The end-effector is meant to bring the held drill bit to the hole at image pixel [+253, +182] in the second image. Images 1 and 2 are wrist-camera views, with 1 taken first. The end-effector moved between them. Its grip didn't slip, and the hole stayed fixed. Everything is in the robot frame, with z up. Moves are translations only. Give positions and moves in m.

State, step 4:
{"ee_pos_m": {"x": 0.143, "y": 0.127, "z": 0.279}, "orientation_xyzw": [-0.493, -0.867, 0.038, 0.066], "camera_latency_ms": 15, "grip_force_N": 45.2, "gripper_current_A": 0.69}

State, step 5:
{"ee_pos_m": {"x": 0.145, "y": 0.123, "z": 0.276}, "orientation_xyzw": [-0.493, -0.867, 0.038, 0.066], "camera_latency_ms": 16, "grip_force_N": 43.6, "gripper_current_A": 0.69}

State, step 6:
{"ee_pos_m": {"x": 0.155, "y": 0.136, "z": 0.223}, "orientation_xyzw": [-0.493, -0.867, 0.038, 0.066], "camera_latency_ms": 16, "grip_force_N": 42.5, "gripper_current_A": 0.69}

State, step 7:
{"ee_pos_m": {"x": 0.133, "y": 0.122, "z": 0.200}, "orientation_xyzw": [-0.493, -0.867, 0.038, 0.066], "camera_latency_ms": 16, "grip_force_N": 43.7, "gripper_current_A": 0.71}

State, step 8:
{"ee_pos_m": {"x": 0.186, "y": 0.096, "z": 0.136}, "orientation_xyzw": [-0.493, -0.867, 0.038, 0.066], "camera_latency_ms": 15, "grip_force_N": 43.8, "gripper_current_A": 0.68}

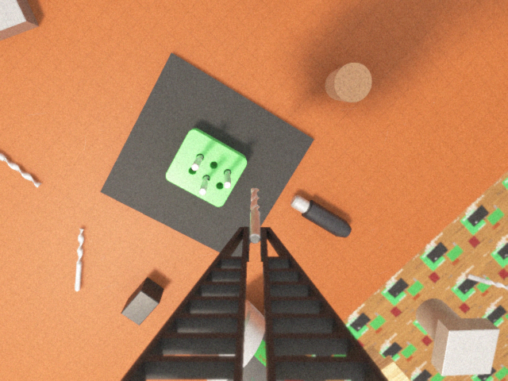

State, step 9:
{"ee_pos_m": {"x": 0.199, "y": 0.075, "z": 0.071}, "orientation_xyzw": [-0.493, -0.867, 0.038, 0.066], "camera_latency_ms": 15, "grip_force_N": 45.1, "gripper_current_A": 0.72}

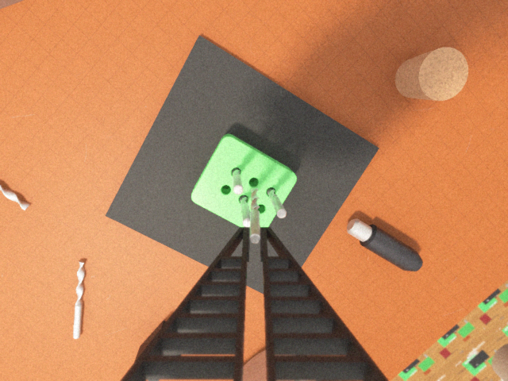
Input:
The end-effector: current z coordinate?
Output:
0.071 m

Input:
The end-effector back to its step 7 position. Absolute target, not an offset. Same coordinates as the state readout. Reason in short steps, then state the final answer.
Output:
Now at {"x": 0.199, "y": 0.075, "z": 0.071}
Move by {"x": -0.066, "y": 0.047, "z": 0.129}
x: 0.199 - 0.066 = 0.133
y: 0.075 + 0.047 = 0.122
z: 0.071 + 0.129 = 0.200
Final answer: {"x": 0.133, "y": 0.122, "z": 0.200}

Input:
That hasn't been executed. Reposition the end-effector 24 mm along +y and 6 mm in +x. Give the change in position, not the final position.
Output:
{"x": 0.006, "y": 0.024, "z": 0.000}
